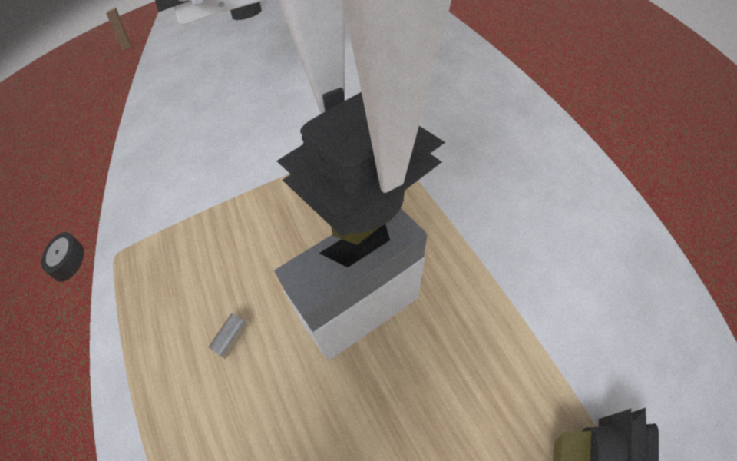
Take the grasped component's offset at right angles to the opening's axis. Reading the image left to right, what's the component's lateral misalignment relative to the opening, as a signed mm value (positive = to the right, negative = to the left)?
+4.2 mm

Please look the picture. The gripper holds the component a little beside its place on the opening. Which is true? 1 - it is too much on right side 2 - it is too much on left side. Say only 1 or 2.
1

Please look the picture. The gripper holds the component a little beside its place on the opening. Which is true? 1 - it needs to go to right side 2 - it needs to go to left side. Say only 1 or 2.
2

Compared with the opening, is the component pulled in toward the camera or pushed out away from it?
Pushed out

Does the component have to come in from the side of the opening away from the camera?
Yes

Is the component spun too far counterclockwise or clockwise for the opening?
Counterclockwise

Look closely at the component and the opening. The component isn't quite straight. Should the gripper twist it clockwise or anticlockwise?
clockwise

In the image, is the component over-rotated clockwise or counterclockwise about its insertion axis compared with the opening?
counterclockwise
